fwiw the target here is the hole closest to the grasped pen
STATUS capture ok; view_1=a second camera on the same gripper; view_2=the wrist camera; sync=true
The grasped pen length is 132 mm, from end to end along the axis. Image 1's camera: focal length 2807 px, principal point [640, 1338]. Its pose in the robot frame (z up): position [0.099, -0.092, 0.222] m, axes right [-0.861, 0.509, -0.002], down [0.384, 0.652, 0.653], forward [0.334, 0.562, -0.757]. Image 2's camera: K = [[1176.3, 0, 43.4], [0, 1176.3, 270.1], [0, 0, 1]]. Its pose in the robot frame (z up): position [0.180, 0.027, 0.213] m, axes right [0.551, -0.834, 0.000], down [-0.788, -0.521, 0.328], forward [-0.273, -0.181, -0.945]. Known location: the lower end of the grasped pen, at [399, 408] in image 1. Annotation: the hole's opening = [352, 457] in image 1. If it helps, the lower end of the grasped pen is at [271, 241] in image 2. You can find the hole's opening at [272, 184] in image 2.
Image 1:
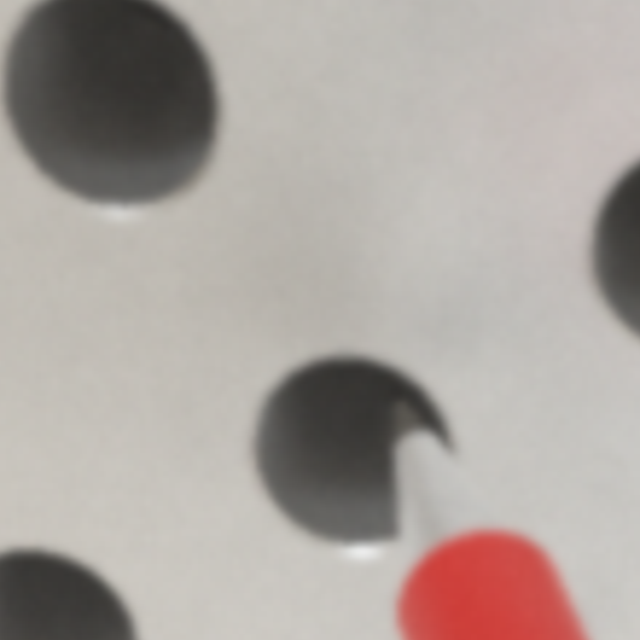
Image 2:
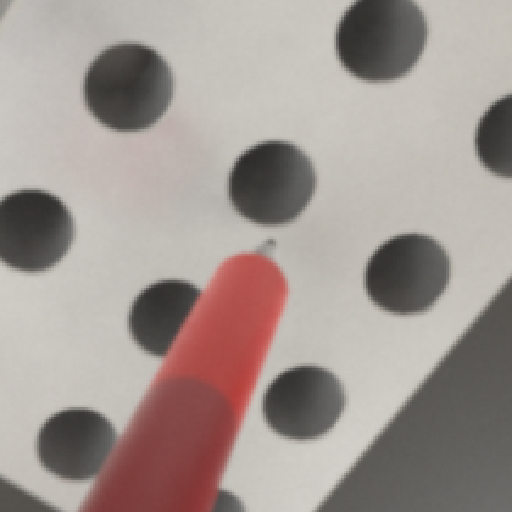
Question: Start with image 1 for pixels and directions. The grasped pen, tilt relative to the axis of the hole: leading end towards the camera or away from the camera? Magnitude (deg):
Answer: 5° towards

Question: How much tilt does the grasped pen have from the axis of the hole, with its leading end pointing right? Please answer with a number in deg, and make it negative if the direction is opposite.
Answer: -17

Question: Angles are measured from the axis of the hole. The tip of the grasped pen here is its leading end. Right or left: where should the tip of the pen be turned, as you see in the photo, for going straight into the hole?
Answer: right

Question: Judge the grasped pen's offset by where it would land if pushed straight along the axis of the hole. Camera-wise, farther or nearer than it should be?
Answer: Nearer

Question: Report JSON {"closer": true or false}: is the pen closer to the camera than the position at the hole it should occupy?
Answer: {"closer": true}
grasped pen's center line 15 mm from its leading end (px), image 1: [448, 529]
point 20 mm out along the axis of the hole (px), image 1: [328, 582]
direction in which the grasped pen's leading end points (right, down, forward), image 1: [-0.27, -0.73, 0.63]
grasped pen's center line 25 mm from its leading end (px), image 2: [247, 292]
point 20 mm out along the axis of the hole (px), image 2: [297, 220]
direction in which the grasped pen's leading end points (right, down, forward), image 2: [0.31, -0.30, 0.90]
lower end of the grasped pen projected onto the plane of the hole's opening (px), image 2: [263, 229]
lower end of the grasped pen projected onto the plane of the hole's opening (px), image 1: [405, 369]
